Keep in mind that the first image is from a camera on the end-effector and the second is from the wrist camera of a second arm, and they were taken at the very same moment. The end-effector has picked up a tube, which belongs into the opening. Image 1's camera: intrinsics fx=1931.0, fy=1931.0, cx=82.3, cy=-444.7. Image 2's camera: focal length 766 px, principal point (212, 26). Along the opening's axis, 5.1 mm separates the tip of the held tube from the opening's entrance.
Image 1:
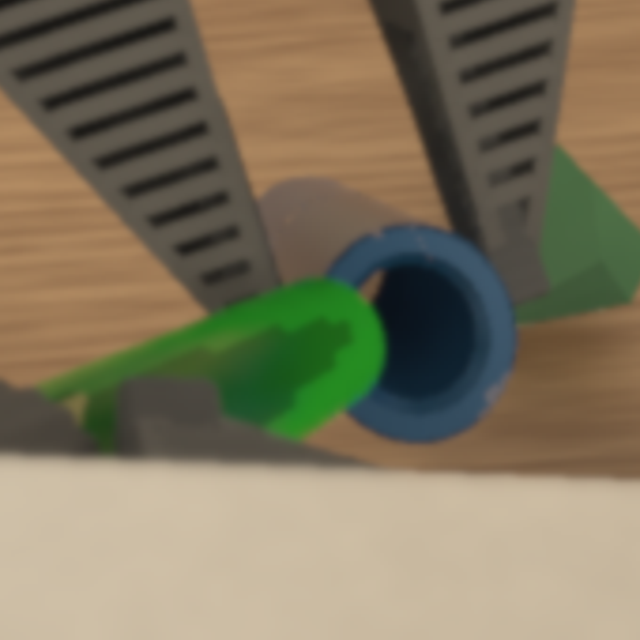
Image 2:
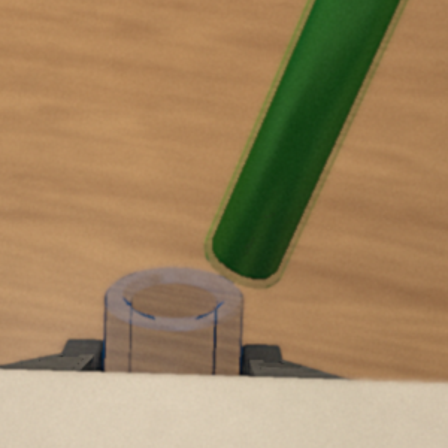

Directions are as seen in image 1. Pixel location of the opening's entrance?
(414, 332)

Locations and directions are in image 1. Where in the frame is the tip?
(323, 341)

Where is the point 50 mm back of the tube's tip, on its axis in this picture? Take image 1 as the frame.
(126, 448)

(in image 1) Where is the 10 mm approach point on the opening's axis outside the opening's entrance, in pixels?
(436, 349)

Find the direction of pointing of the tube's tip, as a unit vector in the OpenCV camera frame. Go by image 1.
[0.35, 0.24, 0.91]

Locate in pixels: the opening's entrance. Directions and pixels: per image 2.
(174, 293)

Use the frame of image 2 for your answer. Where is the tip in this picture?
(239, 265)

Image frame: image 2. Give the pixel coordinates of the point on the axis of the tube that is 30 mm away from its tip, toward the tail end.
(337, 44)

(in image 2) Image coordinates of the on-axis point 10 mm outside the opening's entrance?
(176, 217)

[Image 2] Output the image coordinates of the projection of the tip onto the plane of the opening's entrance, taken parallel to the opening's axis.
(238, 305)

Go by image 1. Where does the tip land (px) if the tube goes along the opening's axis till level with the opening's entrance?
(315, 333)

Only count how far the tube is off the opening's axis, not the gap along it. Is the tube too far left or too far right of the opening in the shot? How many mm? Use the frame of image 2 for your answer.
Right, 8 mm

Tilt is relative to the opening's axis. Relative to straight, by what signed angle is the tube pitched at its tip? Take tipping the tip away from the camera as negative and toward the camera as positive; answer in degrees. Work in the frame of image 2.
-7°

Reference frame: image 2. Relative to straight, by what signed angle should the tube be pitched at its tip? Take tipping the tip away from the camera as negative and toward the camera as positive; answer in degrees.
+7°

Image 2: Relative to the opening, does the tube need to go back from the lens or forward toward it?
Back from the lens, 3 mm.

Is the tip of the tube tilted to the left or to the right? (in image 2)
The tip is tilted to the left.

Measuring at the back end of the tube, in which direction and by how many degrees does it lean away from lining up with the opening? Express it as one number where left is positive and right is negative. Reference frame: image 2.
-20°

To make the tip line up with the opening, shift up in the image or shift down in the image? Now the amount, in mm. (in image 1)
0 mm
